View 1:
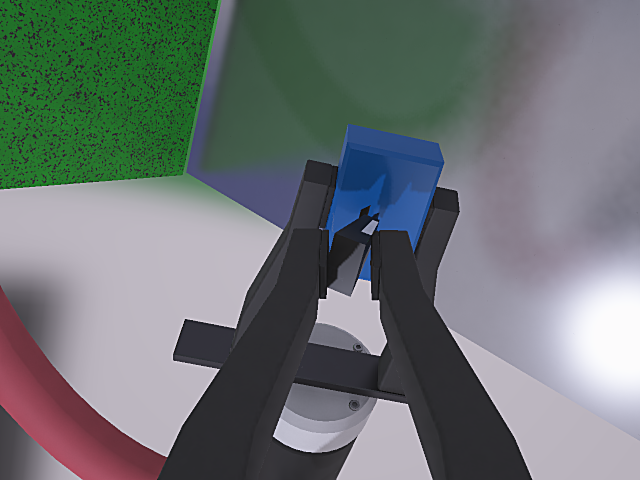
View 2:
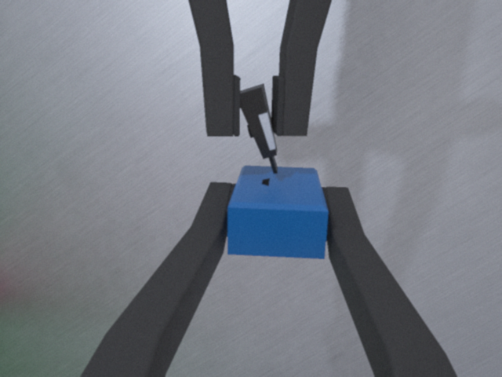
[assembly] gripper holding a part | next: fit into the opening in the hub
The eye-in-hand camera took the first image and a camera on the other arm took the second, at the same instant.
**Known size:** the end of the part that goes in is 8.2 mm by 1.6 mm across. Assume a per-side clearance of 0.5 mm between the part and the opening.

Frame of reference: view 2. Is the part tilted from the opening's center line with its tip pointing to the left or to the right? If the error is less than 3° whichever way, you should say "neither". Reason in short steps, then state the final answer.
Tip at (275, 171)
30 mm back along its center line: (250, 90)
If it were straight, that would be at (278, 87)
The difference has a component of 28.0 px to the left
At about 2.9 px/mm, that's 28.0 / 2.9 = 9.7 mm
Its tail end leans asin(9.7 / 30) = 19° that way, so its tip points to the right
=> right

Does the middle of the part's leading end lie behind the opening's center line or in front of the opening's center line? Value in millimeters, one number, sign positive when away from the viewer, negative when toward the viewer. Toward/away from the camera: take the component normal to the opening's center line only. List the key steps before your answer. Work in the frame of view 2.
View 2: tip at (275, 171), opening at (265, 181)
View 1: tip at (374, 221), opening at (362, 218)
Let g be the gap along the axis, d the offset away from view 2's camera, and s the offset to the right in view 2
s ≈ 3.5 mm
In view 2 it looks 3.9 mm out along the axis: 0.96 g + 0.28 d = 3.9
In view 1 it looks 1.3 mm out along the axis: 0.49 g - 0.85 d + 0.2 s = 1.3
Solving: g = 3.7 mm, d = 1.4 mm
=> 1.4
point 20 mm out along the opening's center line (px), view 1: (363, 250)
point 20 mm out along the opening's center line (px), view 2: (267, 126)
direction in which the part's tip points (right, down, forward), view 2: [0.30, 0.92, 0.25]
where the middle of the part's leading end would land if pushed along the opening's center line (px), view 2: (275, 181)
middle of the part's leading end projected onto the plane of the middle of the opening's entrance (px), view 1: (374, 216)

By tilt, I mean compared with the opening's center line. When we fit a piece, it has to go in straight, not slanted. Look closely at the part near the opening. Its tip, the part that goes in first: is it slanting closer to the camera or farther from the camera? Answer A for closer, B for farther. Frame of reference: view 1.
B
